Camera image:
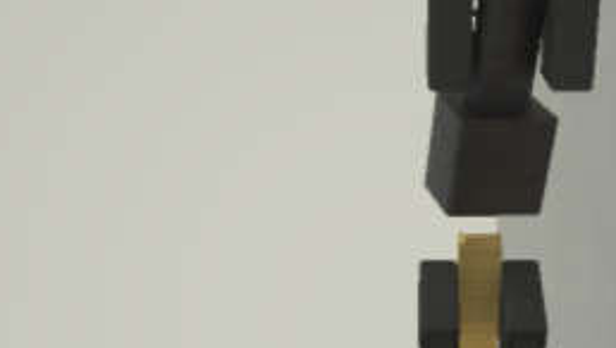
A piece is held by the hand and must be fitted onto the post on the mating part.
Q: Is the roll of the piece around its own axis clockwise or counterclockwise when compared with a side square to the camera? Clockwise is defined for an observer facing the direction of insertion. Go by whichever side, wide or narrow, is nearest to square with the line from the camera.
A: Counterclockwise

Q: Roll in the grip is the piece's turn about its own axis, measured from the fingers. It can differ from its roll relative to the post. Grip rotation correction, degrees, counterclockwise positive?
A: -16.1°

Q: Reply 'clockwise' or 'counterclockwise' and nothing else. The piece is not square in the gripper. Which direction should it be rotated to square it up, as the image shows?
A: clockwise

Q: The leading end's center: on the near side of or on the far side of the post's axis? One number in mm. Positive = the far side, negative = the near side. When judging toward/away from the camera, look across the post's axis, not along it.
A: 1.8

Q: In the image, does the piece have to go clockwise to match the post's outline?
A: Yes.

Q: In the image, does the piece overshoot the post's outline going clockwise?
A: No.

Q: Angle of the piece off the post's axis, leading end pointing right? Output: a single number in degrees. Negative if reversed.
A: -6.3

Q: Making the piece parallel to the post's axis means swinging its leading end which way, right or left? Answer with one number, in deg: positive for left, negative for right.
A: -6.3
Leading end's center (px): [481, 200]
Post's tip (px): [479, 235]
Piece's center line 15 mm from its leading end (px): [495, 110]
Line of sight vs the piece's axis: 67.4°
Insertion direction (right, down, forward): [0.00, 0.86, 0.50]
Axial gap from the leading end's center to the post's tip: 5.5 mm
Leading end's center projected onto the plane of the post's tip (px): [480, 231]
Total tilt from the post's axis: 6.3°
